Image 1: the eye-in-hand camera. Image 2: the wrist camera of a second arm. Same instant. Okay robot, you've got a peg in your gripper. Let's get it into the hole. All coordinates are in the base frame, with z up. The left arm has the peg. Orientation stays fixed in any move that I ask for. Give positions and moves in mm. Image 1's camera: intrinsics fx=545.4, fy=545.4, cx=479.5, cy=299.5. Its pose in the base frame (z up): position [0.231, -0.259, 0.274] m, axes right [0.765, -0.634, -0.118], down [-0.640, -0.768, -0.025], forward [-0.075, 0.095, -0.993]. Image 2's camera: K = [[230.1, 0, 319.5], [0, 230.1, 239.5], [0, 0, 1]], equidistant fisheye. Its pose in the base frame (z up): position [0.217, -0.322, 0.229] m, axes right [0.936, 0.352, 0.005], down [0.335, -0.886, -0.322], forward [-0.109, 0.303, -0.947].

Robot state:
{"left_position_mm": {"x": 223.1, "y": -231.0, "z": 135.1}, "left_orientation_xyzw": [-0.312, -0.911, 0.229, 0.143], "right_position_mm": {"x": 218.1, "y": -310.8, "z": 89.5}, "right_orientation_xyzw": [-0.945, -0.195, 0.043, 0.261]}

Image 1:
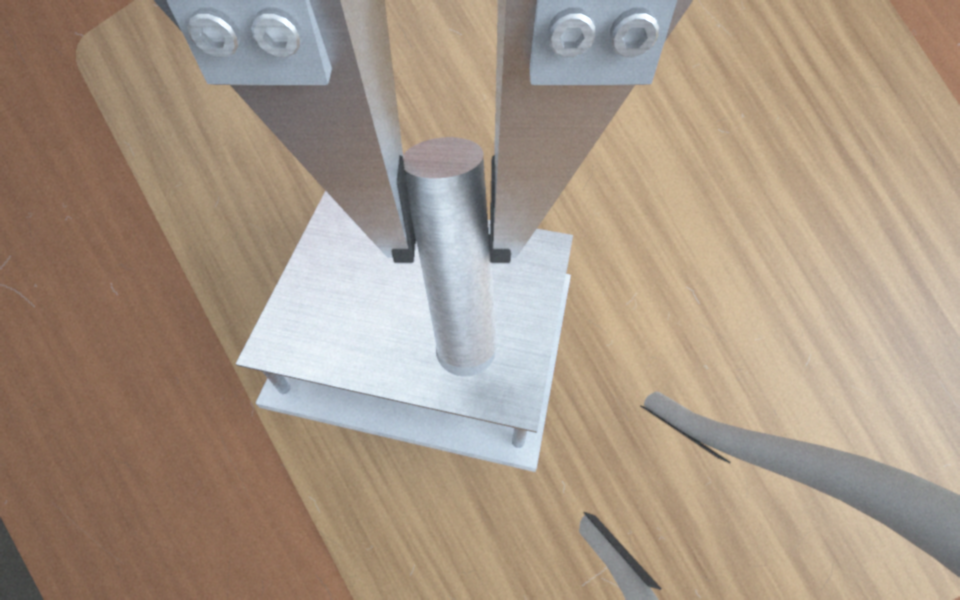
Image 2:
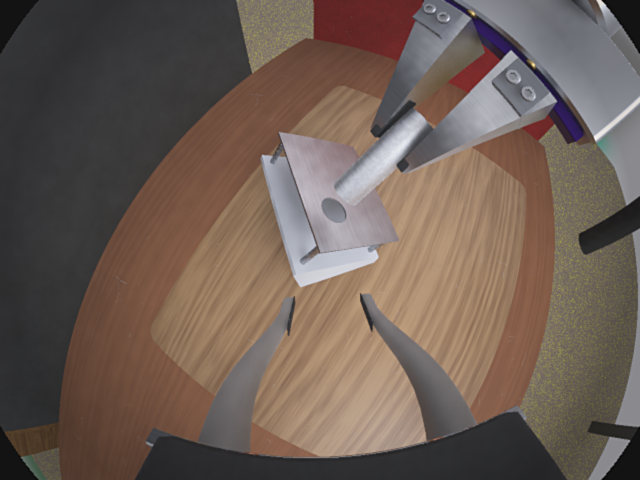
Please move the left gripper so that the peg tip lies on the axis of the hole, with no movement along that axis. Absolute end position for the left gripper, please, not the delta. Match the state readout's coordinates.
{"x": 228.0, "y": -222.4, "z": 129.5}
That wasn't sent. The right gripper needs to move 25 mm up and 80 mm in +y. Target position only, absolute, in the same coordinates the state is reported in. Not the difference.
{"x": 218.1, "y": -230.8, "z": 114.5}
